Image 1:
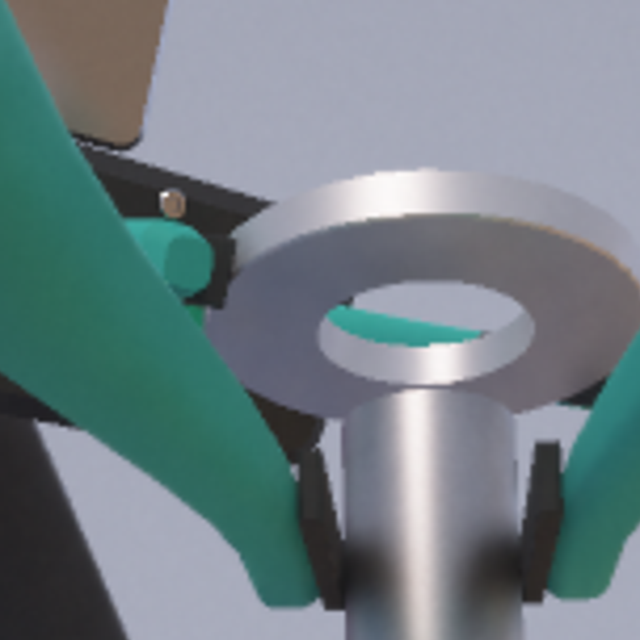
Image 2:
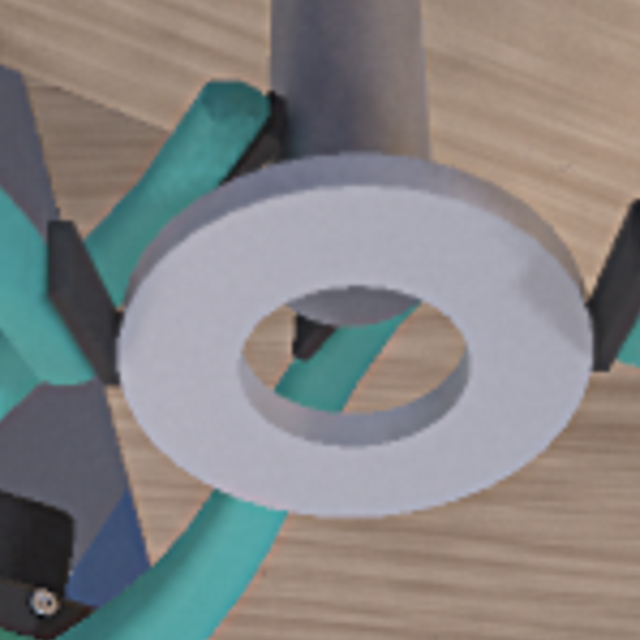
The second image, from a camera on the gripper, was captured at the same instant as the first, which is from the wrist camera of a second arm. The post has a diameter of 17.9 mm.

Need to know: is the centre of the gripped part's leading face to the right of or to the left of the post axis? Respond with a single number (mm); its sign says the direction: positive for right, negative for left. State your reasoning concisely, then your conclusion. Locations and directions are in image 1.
Leading end at [425, 336], post at [428, 427]
Gap along the axis ≈ 10.3 mm
Pushed straight on, it lands at [428, 427]
Its miss has a component of 0.0 px right
Scale that way ≈ 9.74 px/mm
Offset = 0.0 / 9.74 = 0.0 mm
Final answer: 0.0
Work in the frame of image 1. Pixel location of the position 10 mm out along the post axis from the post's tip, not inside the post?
[425, 338]
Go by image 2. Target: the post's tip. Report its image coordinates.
[351, 264]
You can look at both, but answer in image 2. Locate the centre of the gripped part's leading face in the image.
[353, 337]
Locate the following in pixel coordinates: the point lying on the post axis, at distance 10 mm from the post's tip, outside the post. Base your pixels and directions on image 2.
[353, 335]
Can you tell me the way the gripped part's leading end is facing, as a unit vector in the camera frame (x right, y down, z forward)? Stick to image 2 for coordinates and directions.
[0.01, -0.80, 0.60]
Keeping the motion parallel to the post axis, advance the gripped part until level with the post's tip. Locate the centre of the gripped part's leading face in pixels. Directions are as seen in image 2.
[351, 264]
